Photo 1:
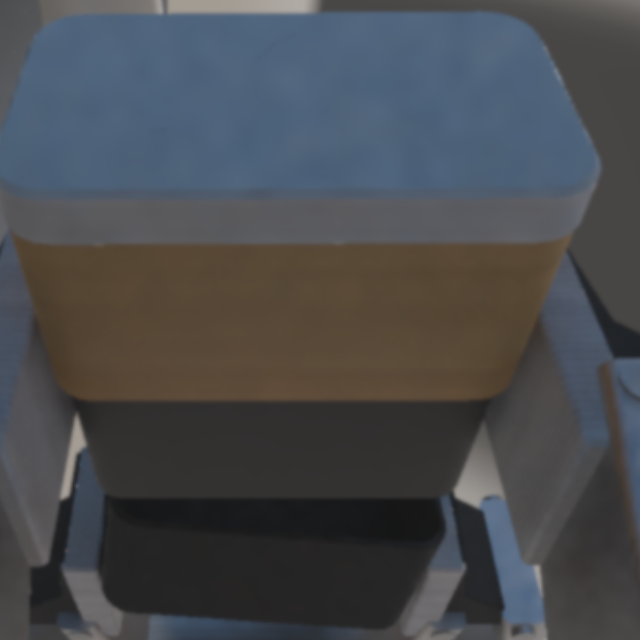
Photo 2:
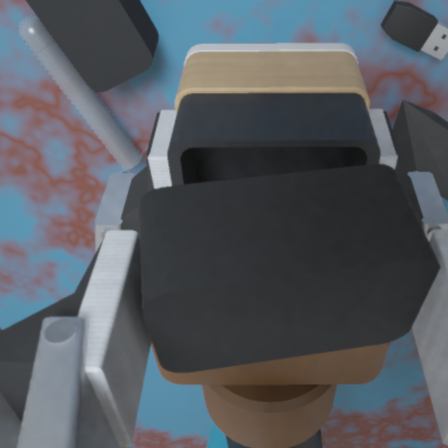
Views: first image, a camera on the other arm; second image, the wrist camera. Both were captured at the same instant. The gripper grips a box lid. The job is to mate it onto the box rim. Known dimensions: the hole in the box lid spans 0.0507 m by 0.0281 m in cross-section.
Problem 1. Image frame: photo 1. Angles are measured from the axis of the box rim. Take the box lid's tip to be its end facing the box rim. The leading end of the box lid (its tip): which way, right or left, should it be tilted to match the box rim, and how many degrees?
Left, 9.0°
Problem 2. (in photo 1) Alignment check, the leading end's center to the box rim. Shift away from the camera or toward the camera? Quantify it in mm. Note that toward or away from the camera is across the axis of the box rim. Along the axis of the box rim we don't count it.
Toward, 3 mm
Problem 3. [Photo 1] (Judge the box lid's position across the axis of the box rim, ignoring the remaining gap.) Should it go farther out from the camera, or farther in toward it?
Farther in toward the camera, 3 mm.
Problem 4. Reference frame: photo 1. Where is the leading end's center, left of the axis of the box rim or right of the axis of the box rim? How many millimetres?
Right, 1 mm
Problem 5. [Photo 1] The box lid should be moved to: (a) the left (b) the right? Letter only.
a
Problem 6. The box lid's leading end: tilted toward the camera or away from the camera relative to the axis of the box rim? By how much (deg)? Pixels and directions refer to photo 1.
Away, 9.8°
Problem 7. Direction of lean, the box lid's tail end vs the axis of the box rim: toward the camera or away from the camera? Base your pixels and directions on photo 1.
Toward
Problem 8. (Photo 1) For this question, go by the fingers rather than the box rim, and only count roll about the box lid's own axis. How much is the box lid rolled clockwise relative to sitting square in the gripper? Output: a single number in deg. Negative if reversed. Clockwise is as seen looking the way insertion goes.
1.2
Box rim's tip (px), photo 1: [275, 412]
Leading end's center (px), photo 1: [278, 457]
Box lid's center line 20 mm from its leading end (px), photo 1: [257, 528]
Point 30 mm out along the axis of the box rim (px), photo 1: [271, 508]
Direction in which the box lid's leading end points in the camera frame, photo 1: [0.16, -0.77, -0.62]
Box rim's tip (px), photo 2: [273, 190]
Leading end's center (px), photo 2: [269, 226]
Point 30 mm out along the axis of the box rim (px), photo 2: [275, 276]
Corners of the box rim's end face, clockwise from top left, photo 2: [164, 141], [383, 140], [366, 232], [179, 232]
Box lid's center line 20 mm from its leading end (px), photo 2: [287, 302]
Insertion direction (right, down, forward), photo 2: [0.00, -0.72, 0.70]
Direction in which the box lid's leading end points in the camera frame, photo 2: [-0.17, -0.81, 0.57]
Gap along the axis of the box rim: 17 mm
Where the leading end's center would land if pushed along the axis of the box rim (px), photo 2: [269, 180]
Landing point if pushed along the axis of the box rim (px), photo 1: [282, 396]
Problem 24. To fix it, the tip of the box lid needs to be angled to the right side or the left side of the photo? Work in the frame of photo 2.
It needs to be angled to the right side.
